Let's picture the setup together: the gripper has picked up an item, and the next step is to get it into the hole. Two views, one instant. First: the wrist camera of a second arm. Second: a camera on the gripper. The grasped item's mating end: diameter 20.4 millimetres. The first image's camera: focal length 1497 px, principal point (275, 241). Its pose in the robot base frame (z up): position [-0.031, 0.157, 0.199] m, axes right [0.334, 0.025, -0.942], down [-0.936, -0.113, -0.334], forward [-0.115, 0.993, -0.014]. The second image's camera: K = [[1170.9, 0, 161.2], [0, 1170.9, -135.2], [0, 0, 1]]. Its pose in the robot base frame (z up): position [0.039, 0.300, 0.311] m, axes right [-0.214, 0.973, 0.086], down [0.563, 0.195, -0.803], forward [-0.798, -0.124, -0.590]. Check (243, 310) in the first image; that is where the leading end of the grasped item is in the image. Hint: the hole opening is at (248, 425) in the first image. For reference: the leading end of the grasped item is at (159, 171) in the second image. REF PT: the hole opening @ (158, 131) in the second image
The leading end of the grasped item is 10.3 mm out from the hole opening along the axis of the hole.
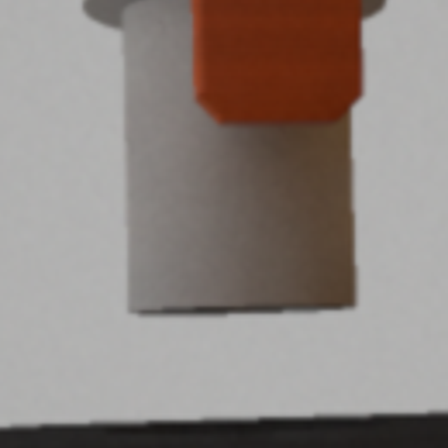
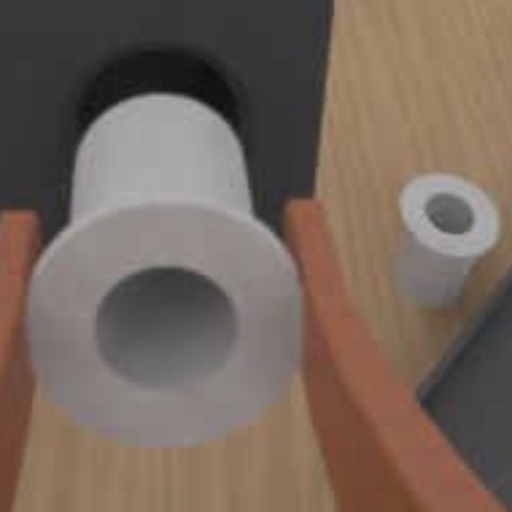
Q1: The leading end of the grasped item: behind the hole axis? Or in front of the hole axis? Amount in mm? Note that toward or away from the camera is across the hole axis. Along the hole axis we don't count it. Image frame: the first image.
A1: In front, 0.1 mm

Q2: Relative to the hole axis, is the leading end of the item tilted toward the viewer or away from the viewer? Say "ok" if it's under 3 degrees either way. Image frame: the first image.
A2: ok

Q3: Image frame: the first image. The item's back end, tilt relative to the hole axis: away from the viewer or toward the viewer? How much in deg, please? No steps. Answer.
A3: 0 degrees
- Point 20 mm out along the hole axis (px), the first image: (242, 202)
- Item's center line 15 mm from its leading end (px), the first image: (238, 144)
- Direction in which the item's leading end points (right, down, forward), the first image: [0.03, 1.00, -0.08]
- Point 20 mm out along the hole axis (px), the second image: (161, 217)
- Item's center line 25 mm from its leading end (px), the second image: (164, 300)
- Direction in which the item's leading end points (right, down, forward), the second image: [-0.02, -0.26, 0.96]
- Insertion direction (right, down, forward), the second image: [-0.02, -0.26, 0.96]
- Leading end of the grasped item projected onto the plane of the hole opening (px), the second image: (158, 130)
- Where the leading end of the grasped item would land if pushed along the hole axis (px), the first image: (246, 426)

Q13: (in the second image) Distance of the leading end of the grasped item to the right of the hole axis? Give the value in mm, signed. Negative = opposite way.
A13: 0.0
